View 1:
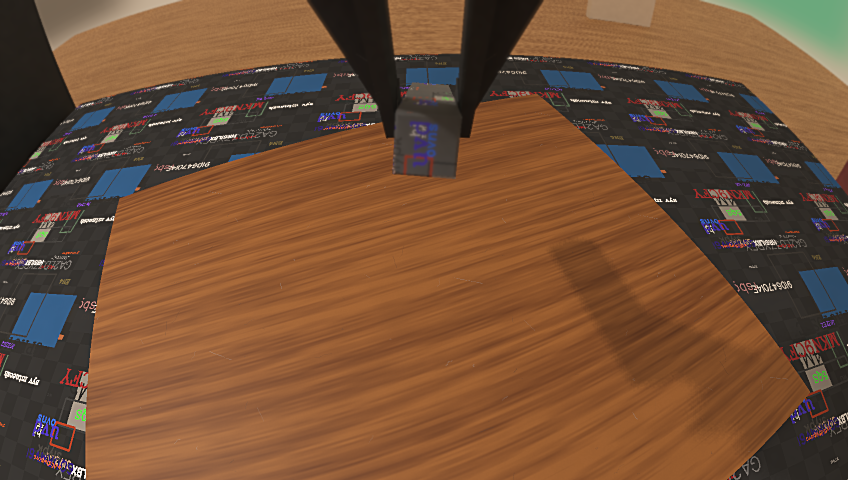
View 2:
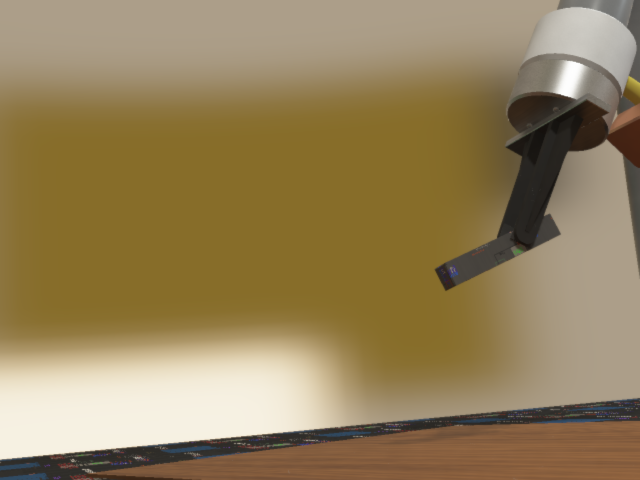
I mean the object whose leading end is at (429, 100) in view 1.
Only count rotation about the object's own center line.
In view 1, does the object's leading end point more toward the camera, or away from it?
away
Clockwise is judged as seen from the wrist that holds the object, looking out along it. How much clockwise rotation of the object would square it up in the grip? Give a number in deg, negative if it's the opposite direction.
-5
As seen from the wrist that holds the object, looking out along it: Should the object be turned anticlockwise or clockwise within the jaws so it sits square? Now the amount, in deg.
anticlockwise, 5 deg
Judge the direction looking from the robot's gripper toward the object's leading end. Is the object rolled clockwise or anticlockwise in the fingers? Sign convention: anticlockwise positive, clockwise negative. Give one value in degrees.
-5
